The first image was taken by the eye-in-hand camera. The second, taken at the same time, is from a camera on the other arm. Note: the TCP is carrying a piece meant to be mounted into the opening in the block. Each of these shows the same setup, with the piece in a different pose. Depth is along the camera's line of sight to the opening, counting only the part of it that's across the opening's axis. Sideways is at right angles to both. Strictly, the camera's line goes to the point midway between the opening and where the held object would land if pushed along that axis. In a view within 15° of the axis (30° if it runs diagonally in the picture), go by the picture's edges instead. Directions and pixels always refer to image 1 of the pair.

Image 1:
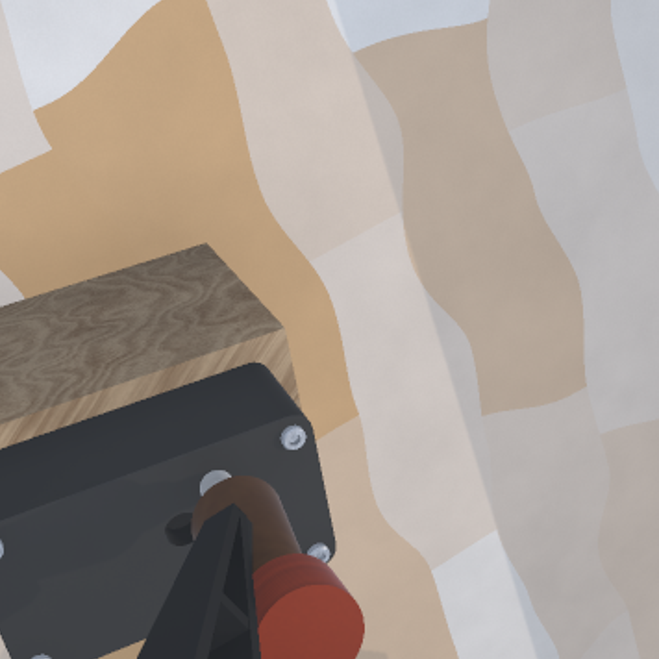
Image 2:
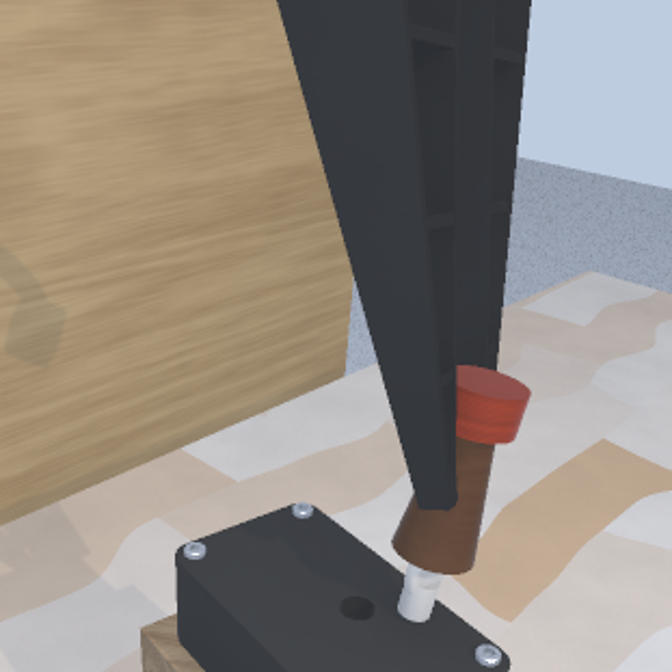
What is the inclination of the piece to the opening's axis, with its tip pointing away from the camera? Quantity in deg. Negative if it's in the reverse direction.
10
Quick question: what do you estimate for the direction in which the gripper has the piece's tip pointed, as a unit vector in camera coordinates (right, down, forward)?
[-0.27, -0.18, 0.94]

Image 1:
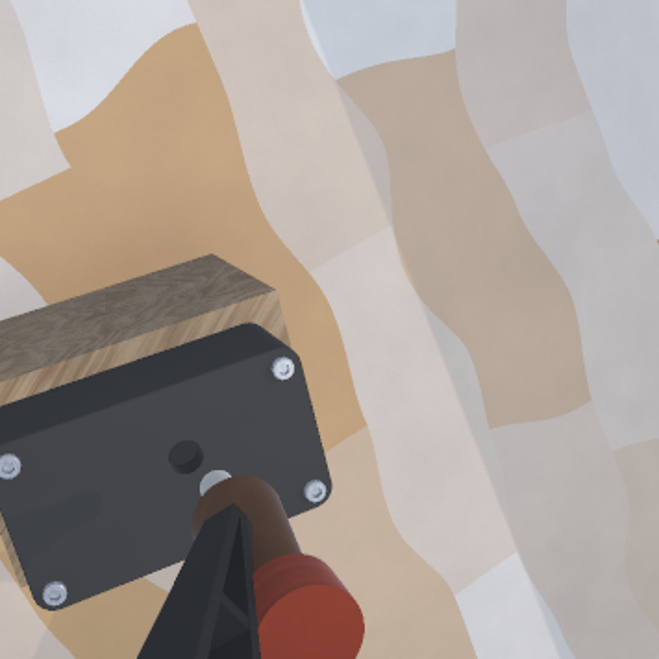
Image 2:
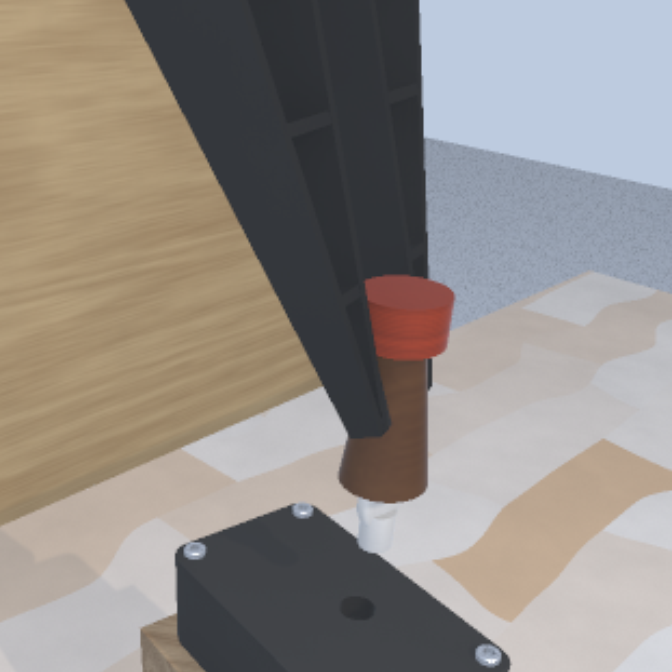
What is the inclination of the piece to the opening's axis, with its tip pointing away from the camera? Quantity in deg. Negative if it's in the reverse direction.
0
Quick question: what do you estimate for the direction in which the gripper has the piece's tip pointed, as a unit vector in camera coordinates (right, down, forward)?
[-0.27, -0.18, 0.94]

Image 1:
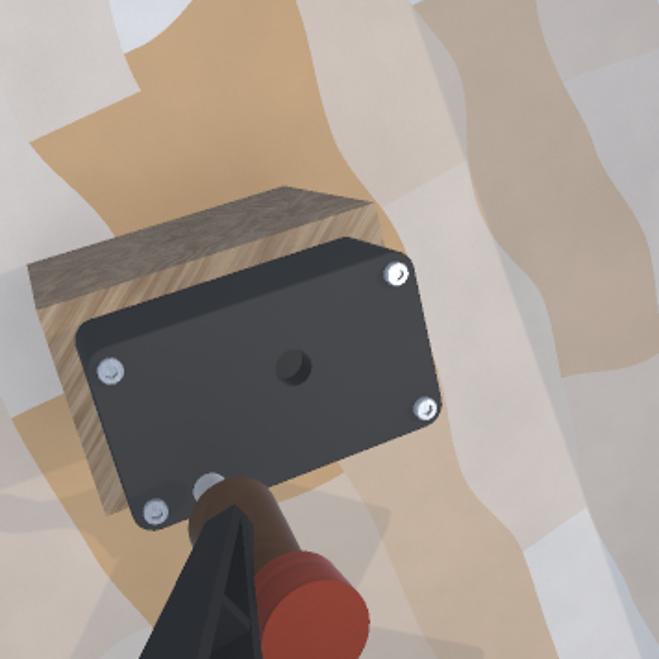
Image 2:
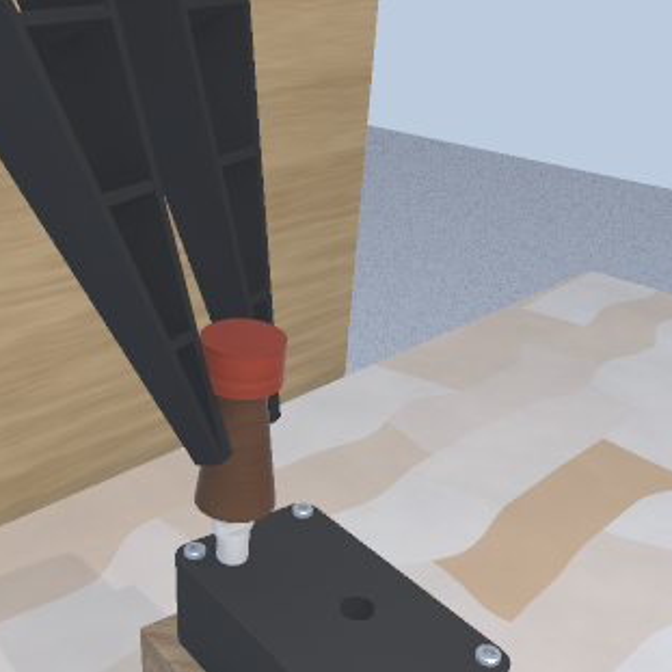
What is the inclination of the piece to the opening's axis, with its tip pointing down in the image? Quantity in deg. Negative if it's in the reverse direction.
1
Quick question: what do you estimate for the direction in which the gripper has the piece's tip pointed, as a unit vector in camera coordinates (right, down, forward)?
[-0.32, -0.16, 0.93]

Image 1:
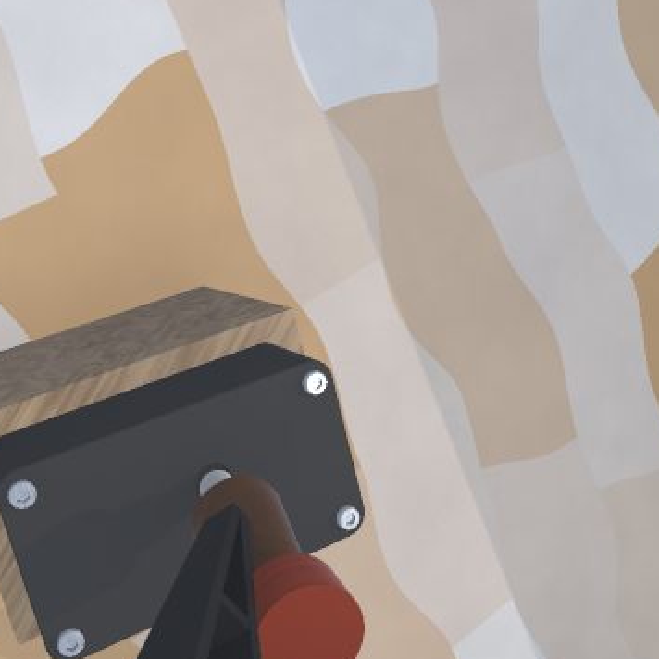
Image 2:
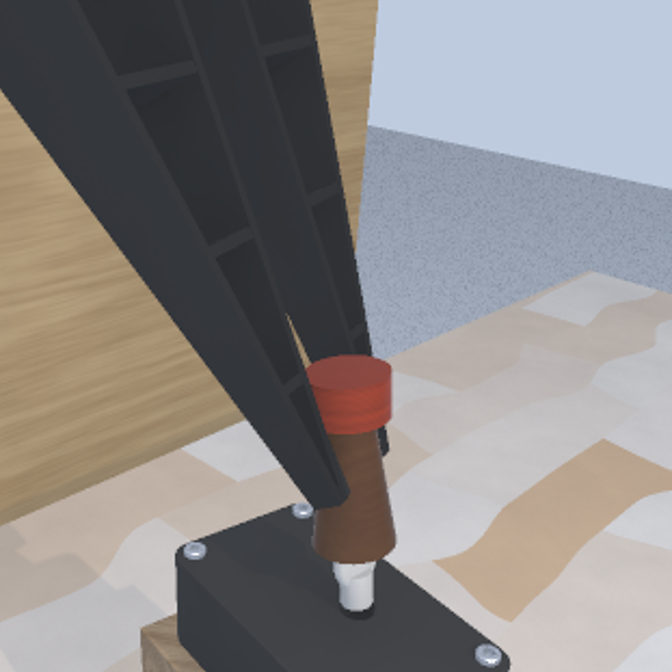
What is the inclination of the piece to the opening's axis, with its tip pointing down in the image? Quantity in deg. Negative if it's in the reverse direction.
-5
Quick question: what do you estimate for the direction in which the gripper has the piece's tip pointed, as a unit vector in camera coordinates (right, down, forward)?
[-0.27, -0.18, 0.94]
